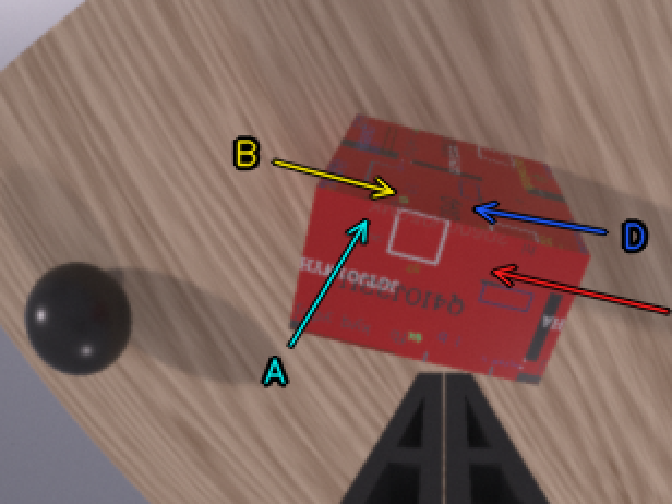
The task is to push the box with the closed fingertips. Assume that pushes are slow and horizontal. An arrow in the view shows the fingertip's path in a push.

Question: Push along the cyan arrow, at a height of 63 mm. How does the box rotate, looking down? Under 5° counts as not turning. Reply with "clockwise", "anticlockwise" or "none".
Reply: clockwise
